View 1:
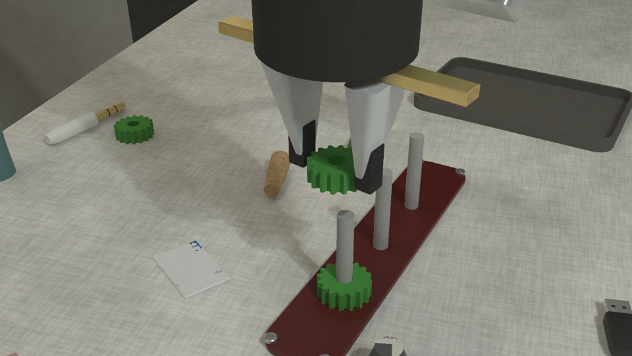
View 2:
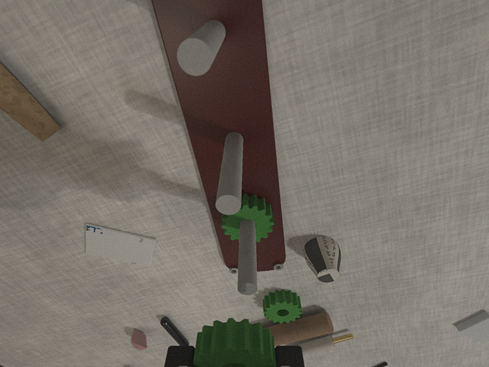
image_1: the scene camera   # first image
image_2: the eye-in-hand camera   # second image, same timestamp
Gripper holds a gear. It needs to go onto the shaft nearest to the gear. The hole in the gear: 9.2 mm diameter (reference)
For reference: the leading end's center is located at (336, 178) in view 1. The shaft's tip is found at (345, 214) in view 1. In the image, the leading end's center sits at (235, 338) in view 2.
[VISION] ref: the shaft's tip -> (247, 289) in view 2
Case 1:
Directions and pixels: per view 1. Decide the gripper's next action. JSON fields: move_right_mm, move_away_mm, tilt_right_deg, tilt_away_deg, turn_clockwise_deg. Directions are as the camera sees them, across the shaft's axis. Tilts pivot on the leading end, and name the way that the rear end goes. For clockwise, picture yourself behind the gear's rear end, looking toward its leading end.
{"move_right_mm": 4.5, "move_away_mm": -1.3, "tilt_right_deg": 0, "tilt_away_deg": 1, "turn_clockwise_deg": 0}
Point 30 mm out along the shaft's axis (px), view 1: (346, 161)
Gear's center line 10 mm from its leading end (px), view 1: (337, 160)
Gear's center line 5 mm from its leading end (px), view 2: (234, 353)
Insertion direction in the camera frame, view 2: [0.01, -0.57, 0.82]
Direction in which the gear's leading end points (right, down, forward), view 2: [0.00, -0.57, 0.82]
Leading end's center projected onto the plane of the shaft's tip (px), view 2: (237, 291)
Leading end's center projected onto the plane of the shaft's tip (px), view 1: (336, 213)
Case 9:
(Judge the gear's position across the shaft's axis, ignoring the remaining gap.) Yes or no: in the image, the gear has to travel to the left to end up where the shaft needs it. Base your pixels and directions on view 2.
No
